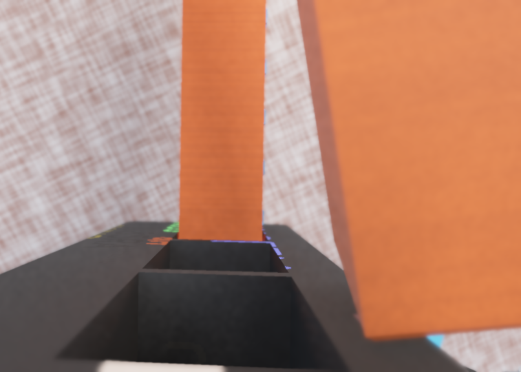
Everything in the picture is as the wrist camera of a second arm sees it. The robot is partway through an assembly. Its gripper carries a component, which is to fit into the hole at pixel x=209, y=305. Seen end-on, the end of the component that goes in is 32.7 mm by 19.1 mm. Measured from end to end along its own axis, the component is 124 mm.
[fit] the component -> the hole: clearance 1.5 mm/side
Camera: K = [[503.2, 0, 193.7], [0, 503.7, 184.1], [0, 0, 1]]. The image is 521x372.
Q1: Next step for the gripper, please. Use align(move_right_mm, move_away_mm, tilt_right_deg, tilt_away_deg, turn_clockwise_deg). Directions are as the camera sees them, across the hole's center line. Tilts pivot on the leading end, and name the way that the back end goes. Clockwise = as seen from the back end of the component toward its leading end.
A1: align(-24.0, -7.7, 9, 8, -7)
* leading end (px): (434, 272)
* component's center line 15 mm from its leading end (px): (416, 139)
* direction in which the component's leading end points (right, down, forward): [0.18, 0.98, 0.11]
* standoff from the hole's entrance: 3.7 mm
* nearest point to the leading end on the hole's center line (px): (209, 270)
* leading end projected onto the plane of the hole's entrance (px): (433, 305)
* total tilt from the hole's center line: 13°
